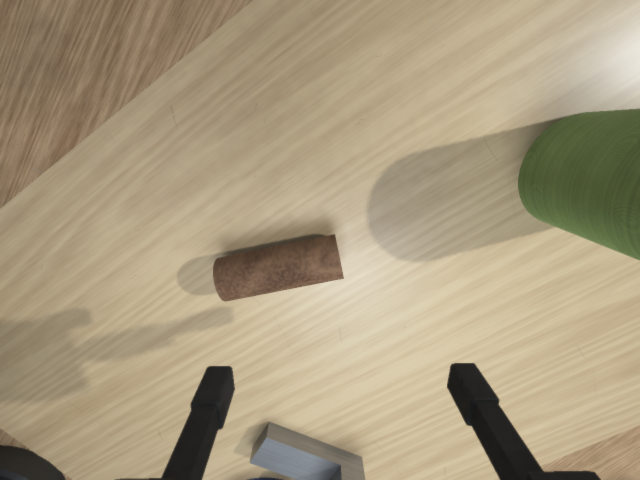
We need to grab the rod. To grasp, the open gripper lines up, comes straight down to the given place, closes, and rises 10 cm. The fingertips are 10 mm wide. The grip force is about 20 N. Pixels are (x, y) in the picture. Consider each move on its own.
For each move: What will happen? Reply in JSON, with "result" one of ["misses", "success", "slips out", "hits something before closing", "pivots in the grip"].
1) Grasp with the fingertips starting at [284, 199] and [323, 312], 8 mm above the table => {"result": "success"}
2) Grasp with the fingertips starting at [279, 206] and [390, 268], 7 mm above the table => {"result": "slips out"}
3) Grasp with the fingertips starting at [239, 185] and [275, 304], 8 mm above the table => {"result": "success"}
